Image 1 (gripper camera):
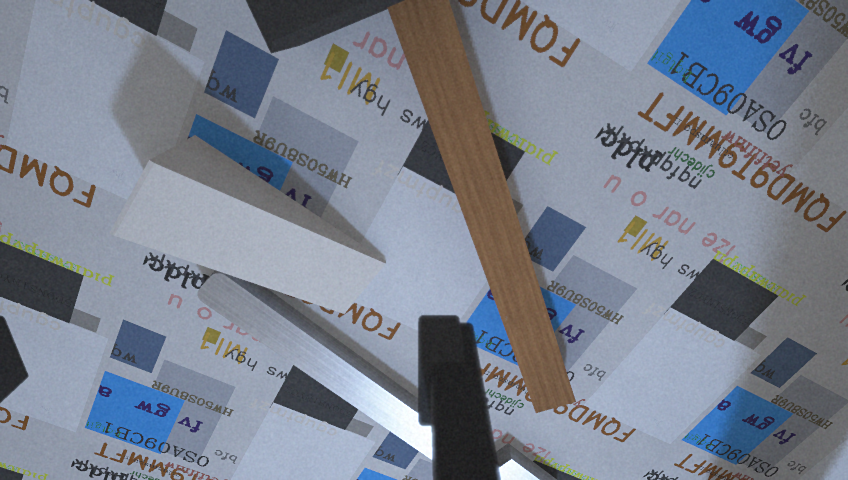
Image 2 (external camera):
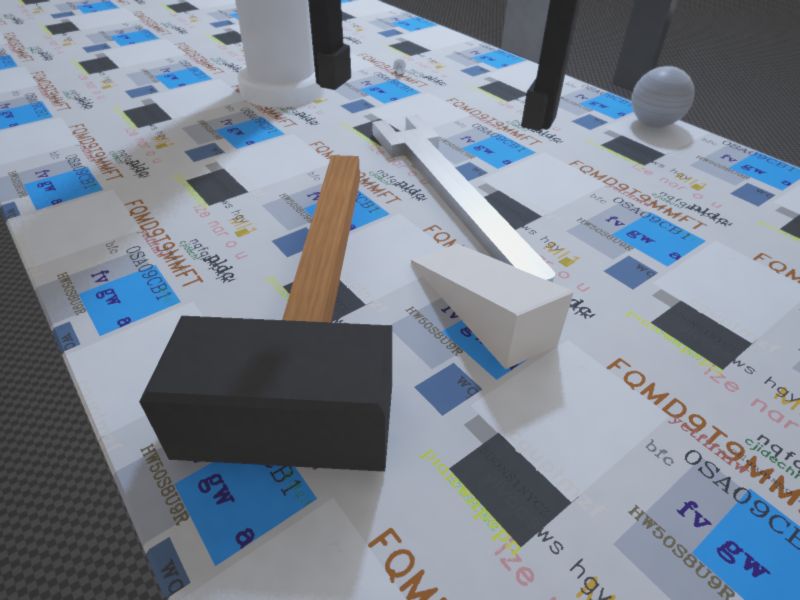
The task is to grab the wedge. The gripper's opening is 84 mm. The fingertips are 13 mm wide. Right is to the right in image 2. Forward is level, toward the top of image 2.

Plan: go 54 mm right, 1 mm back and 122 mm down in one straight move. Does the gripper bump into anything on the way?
Yes.
